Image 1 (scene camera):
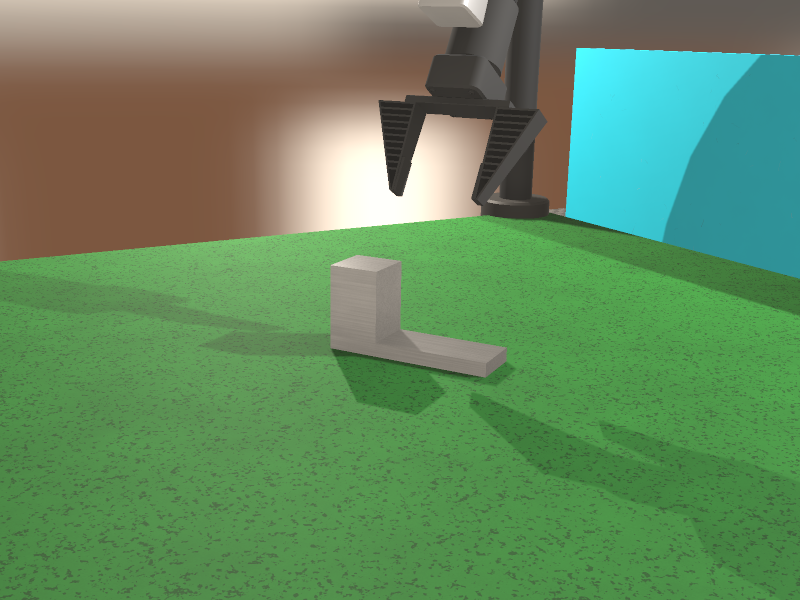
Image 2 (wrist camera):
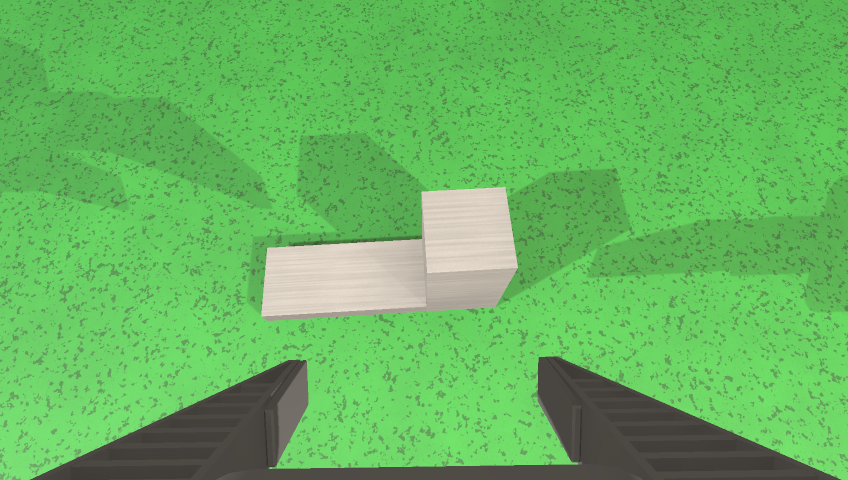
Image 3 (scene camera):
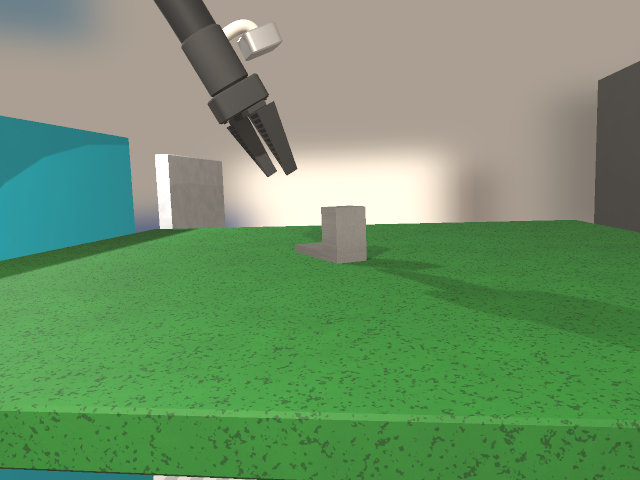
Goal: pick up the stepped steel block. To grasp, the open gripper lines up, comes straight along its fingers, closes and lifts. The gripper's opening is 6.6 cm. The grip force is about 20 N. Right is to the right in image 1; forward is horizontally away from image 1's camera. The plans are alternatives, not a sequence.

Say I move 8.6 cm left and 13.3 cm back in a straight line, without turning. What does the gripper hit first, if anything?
Nothing

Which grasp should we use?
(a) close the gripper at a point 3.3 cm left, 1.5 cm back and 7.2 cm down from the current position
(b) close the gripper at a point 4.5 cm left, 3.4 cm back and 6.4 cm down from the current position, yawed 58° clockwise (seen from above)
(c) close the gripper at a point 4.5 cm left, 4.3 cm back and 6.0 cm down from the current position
(c)

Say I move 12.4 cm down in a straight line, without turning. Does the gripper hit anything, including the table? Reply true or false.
true

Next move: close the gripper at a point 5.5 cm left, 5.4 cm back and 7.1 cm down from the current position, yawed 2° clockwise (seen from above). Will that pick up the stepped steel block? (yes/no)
yes

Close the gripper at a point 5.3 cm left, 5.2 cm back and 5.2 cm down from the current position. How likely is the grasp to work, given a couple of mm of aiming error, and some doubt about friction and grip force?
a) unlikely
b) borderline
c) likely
c

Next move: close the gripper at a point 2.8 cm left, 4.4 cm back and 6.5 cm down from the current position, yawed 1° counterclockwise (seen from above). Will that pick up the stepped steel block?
No

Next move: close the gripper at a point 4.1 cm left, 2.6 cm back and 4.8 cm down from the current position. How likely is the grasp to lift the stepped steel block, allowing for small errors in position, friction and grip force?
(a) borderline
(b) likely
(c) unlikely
a

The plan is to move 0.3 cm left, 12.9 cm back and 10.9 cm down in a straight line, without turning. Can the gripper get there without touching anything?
No

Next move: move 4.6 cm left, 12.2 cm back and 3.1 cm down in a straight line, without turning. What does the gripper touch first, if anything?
Nothing

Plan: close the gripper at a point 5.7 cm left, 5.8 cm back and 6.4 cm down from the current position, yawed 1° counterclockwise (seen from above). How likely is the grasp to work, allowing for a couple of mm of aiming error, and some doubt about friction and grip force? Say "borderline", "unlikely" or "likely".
likely

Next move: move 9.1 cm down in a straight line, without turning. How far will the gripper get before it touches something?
All the way
